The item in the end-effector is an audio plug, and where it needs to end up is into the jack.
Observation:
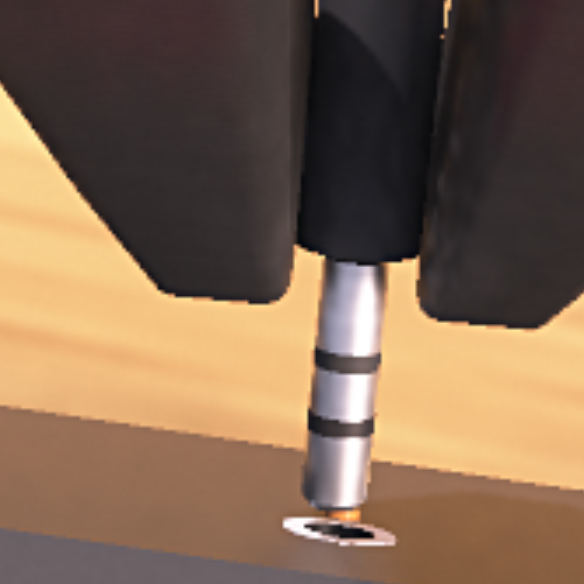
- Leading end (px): (332, 504)
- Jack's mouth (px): (339, 531)
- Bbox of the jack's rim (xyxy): [304, 523, 375, 540]
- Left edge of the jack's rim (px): (303, 526)
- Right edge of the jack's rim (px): (375, 536)
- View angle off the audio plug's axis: 70 deg
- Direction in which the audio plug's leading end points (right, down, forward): [-0.10, 0.98, 0.19]
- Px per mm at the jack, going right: 19.0
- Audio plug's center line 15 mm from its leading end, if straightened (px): (375, 226)
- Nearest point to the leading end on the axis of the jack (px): (343, 510)
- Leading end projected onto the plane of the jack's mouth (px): (329, 525)
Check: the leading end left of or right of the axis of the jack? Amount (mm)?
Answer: 1 mm left
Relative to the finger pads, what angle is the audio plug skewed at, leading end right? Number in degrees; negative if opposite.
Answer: 0
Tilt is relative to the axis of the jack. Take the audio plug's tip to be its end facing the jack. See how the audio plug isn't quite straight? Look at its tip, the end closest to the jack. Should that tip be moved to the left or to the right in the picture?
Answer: Left
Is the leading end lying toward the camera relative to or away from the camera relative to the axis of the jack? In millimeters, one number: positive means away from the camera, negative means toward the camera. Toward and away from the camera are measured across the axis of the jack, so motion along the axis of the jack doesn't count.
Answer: 1
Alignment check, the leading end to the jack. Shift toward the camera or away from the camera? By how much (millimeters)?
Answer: 1 mm toward
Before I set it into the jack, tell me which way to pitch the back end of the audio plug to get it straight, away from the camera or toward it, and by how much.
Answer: Away from the camera by 10°
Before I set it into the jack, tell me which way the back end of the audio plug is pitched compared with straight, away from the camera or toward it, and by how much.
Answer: Toward the camera by 10°
